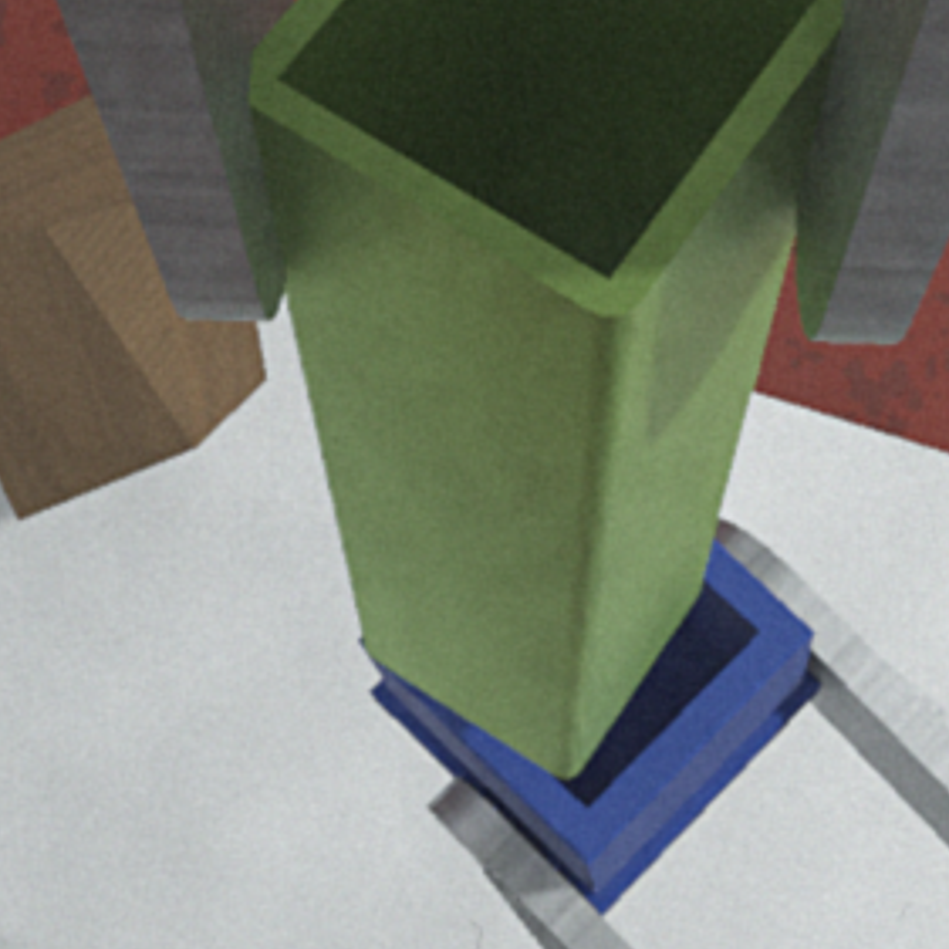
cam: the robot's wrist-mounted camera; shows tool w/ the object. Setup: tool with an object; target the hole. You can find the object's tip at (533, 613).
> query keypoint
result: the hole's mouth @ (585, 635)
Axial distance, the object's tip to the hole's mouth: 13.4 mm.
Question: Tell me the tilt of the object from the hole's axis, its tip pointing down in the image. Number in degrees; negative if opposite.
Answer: +4
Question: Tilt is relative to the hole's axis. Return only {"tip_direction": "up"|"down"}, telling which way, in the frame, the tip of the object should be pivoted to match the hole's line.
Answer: {"tip_direction": "up"}
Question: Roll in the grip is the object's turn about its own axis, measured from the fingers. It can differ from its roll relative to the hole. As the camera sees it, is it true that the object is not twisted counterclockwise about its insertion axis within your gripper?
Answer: Yes
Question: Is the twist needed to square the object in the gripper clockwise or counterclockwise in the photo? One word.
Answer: counterclockwise
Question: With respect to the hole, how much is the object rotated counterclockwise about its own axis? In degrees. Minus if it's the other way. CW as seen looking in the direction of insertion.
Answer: +11
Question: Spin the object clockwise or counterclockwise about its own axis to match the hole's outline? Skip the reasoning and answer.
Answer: Clockwise
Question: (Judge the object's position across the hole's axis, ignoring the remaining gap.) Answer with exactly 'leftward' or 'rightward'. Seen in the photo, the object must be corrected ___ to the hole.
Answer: rightward
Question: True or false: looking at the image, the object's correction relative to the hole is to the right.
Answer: True
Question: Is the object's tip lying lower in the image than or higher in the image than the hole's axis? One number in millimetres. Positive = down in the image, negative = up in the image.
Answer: +1.4
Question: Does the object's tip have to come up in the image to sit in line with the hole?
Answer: Yes
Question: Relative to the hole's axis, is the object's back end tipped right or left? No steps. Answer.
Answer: Right
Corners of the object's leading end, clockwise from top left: (499, 451), (707, 581), (569, 785), (356, 647)
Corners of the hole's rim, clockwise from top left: (410, 638), (584, 468), (761, 631), (587, 809)
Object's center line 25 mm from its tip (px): (537, 498)
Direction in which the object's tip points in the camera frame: [-0.05, 0.35, 0.94]
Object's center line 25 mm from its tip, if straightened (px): (509, 524)
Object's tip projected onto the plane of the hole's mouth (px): (543, 651)
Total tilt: 6°
